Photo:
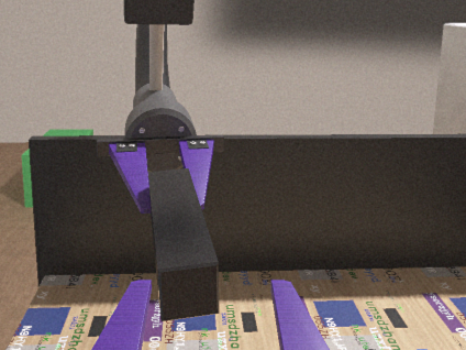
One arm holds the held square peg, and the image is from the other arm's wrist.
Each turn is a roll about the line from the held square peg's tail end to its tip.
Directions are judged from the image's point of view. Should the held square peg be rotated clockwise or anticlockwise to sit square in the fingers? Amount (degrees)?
2 degrees clockwise
